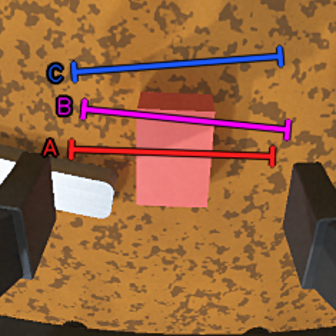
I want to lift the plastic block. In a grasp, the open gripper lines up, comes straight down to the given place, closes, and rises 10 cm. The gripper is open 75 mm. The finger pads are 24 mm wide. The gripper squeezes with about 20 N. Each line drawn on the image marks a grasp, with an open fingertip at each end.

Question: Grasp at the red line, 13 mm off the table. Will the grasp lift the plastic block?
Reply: Yes.
